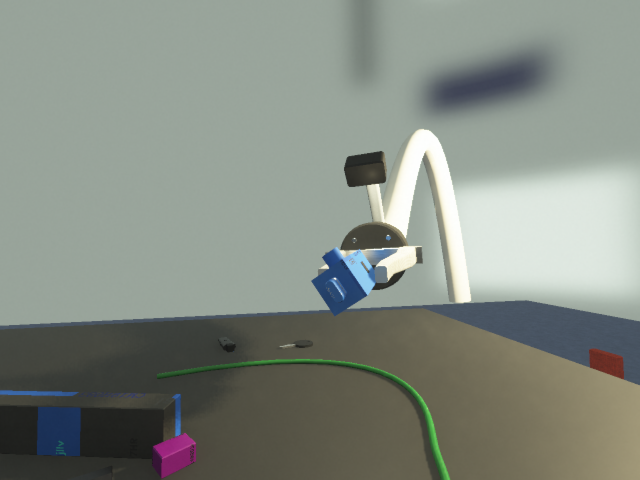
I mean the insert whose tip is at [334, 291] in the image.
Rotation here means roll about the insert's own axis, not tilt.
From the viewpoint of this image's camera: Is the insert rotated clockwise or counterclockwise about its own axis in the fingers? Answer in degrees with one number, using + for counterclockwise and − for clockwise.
31
